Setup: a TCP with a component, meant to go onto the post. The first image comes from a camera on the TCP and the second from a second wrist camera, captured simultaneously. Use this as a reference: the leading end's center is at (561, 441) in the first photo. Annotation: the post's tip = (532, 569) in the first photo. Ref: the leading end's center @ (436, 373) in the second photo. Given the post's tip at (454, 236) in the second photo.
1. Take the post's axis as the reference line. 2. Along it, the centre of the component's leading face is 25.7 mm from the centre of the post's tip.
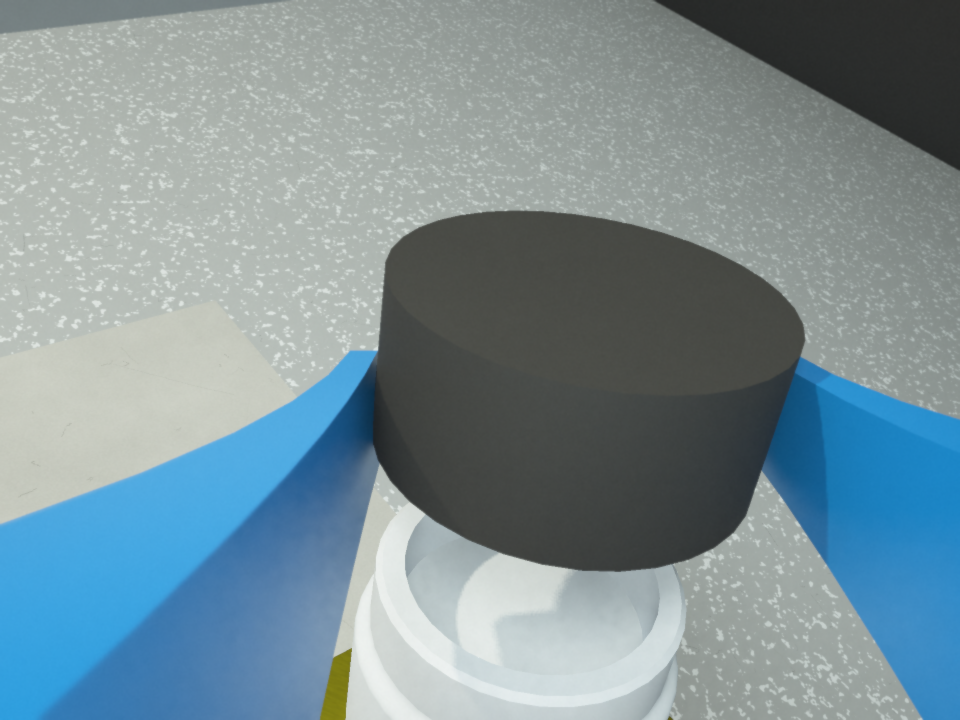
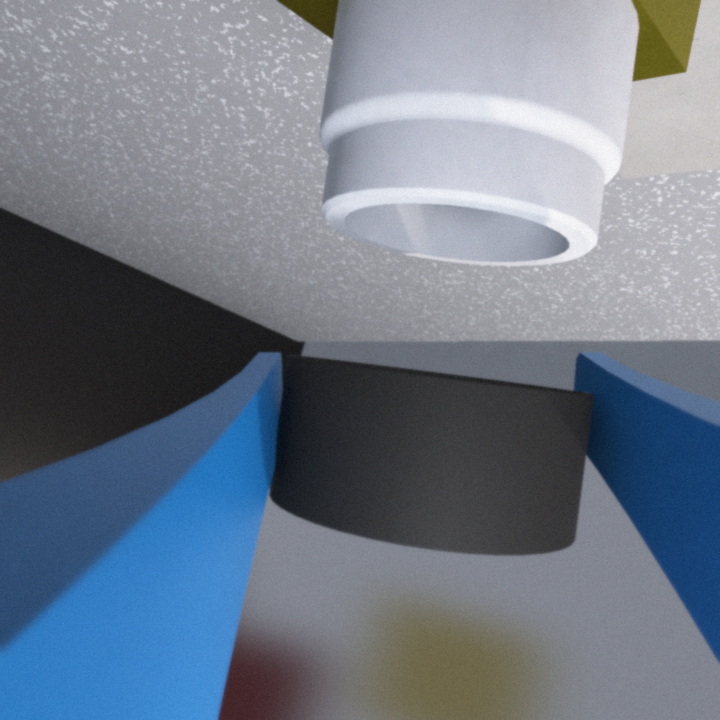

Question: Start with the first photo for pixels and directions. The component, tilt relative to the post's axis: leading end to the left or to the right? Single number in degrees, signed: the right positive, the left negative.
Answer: 1
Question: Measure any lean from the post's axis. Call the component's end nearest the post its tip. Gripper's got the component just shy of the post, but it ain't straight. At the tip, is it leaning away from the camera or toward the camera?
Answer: Toward
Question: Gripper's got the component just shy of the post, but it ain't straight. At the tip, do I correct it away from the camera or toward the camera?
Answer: Away
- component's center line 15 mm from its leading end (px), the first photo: (579, 352)
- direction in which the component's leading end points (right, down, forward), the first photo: [-0.13, 0.87, 0.48]
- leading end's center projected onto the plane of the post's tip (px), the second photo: (455, 236)
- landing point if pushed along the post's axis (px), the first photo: (531, 568)
